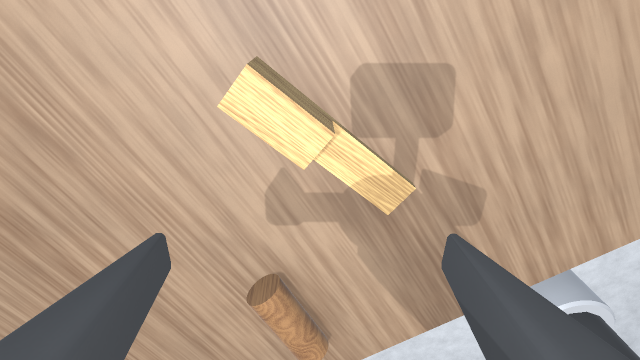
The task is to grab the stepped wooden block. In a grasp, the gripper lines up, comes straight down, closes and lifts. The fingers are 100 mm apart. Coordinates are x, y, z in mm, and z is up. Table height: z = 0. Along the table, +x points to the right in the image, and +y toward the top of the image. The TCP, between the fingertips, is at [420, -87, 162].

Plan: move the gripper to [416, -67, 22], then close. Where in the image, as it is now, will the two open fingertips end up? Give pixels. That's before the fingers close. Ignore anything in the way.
[230, 102] and [372, 104]

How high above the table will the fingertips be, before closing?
22 mm

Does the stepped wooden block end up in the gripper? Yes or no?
No

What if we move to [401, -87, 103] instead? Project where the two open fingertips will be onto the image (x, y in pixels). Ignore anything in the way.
[172, 178] and [366, 180]

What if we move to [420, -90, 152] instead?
[179, 238] and [434, 239]
